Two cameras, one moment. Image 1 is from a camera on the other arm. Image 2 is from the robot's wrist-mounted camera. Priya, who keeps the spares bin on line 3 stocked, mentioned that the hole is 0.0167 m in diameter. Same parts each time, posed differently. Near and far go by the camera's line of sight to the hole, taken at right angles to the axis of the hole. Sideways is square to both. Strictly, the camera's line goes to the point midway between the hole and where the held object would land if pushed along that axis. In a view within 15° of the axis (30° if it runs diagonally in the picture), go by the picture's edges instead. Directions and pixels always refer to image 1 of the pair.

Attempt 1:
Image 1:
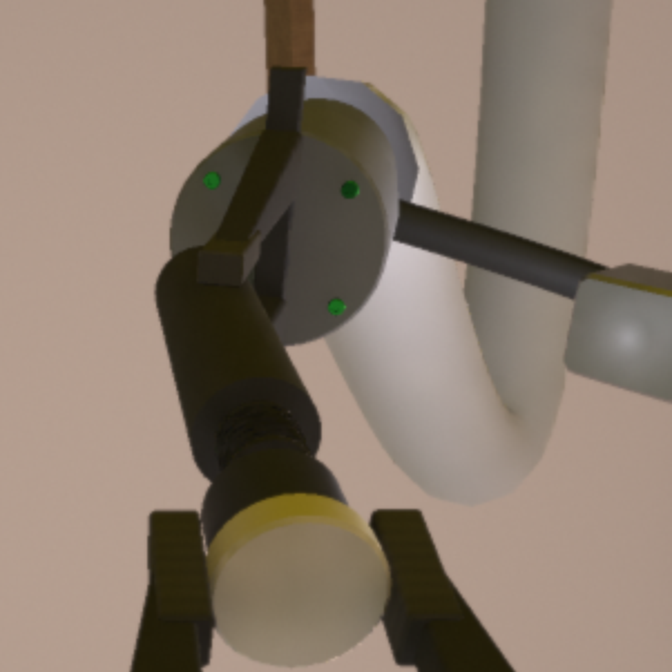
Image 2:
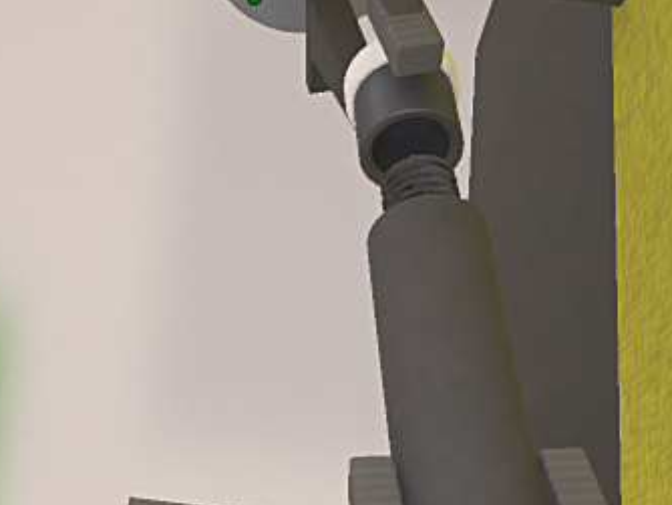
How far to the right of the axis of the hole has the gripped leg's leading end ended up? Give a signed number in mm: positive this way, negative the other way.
1.7
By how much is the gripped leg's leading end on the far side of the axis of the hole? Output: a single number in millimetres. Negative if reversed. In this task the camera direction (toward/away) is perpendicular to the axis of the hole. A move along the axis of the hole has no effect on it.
0.7

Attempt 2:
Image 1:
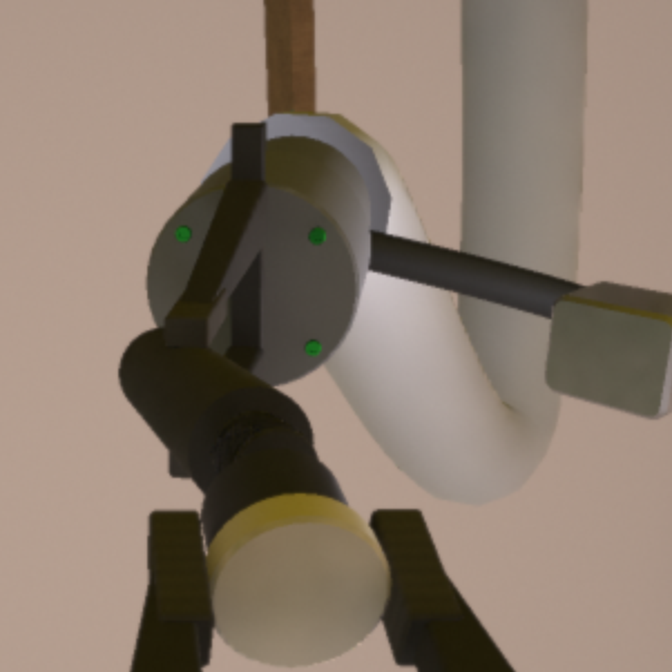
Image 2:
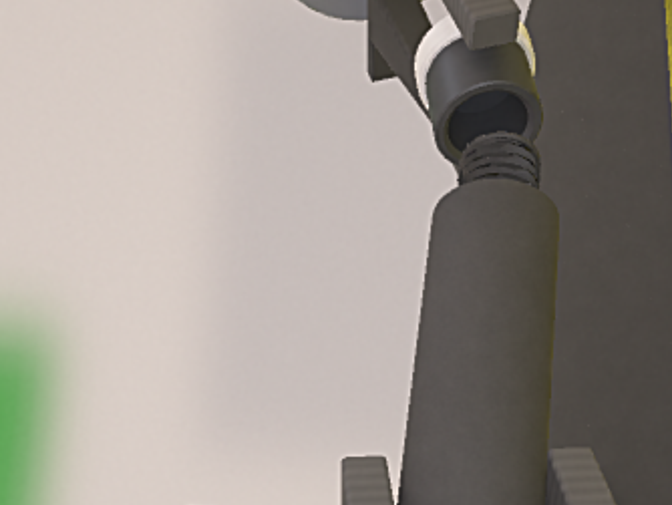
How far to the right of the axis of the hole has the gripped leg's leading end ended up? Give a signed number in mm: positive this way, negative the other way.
2.8

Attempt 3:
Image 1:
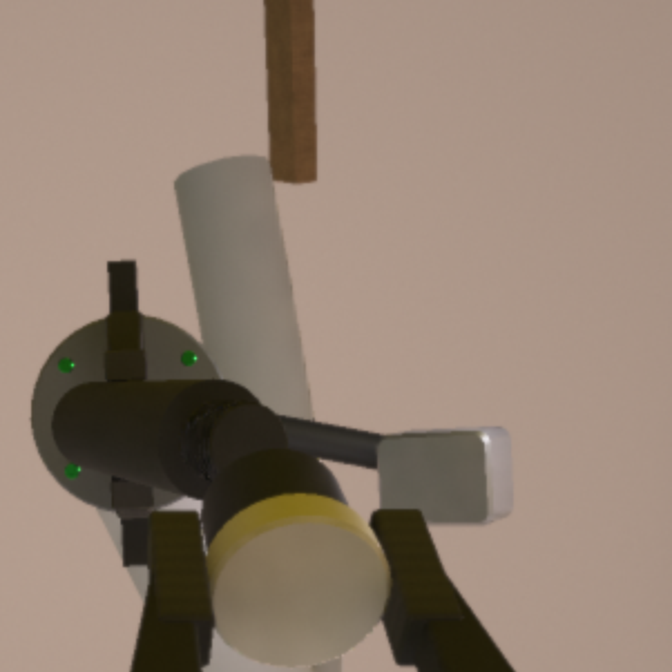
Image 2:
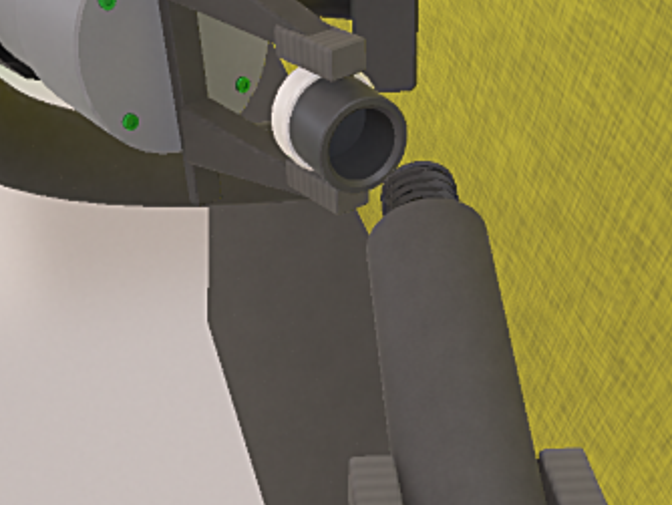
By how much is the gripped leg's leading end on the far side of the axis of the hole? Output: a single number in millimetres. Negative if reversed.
-0.1

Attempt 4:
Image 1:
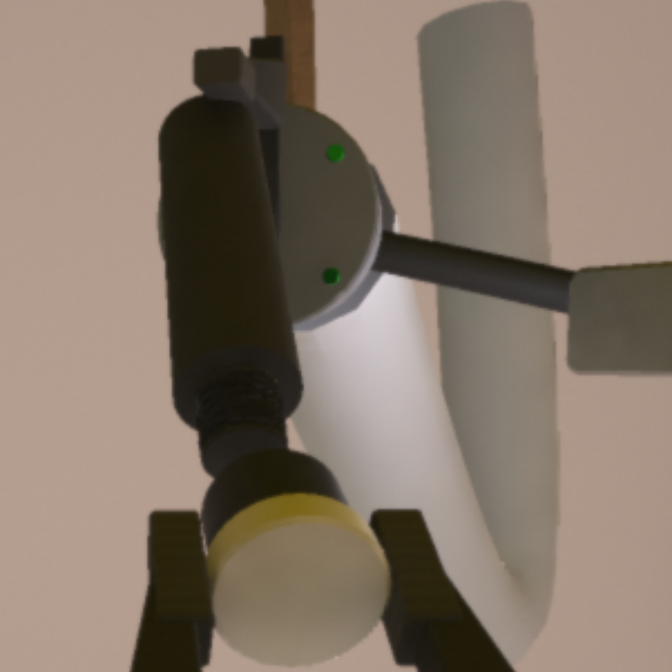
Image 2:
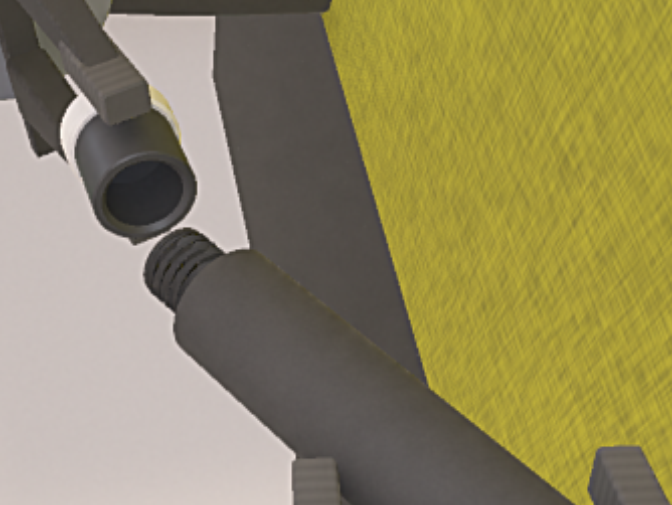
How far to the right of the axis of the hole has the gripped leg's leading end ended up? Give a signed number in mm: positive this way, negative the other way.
-1.5
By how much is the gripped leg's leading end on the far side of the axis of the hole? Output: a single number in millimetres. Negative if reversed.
-1.1
